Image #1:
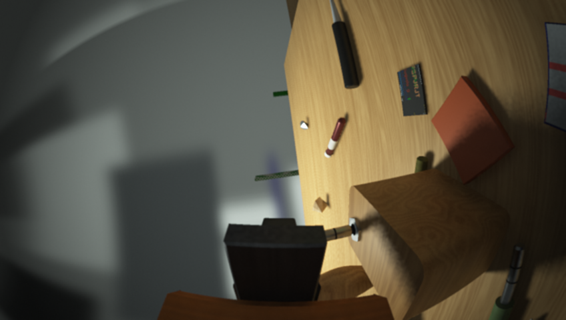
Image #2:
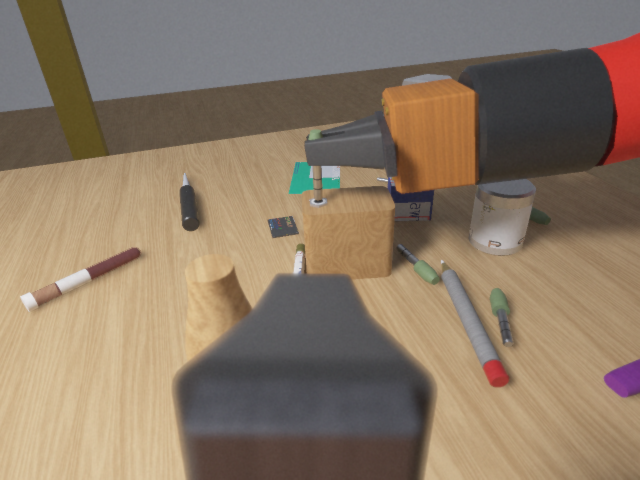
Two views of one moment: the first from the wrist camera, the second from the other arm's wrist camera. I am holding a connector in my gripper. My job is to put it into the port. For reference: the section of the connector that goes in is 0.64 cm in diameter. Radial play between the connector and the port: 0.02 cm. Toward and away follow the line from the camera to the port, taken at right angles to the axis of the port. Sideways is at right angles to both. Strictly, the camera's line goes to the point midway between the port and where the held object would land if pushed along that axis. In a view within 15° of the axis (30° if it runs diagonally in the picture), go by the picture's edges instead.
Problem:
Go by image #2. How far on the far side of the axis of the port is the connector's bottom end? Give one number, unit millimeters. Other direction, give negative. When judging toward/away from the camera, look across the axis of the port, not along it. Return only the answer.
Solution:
0.2
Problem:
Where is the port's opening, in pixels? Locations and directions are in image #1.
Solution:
[353, 229]
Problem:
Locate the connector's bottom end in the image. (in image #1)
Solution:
[351, 229]
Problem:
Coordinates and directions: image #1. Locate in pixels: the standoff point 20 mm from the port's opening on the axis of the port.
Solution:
[317, 237]
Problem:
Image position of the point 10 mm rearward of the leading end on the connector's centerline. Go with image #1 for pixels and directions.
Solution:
[333, 234]
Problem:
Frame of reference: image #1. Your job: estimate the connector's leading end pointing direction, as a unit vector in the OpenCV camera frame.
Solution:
[0.99, -0.15, 0.07]
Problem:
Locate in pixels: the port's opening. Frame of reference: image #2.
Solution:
[318, 201]
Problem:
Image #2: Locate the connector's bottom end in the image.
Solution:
[318, 199]
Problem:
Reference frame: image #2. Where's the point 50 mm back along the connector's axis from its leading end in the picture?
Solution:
[315, 131]
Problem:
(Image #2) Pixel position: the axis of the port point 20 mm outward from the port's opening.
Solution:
[317, 175]
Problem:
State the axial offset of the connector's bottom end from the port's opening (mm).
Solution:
1.3 mm
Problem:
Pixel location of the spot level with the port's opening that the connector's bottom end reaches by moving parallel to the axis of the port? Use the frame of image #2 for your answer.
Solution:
[318, 201]
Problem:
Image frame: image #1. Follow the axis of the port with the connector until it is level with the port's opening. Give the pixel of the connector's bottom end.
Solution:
[353, 229]
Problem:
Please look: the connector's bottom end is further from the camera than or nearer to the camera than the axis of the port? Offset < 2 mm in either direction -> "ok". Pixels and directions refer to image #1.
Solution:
ok
